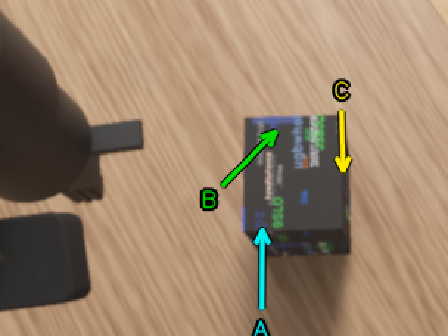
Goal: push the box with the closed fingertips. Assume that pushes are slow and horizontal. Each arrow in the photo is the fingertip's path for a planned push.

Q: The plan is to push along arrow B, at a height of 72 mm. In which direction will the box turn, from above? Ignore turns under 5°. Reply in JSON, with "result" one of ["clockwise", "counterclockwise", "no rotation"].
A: {"result": "clockwise"}
